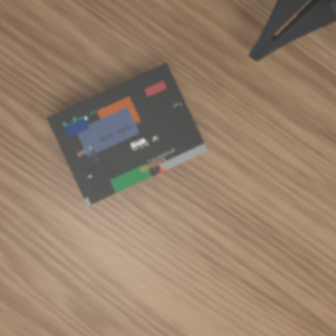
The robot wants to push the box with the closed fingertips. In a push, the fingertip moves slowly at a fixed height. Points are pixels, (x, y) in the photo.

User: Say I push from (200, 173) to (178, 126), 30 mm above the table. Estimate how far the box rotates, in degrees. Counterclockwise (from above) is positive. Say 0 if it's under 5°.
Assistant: 26
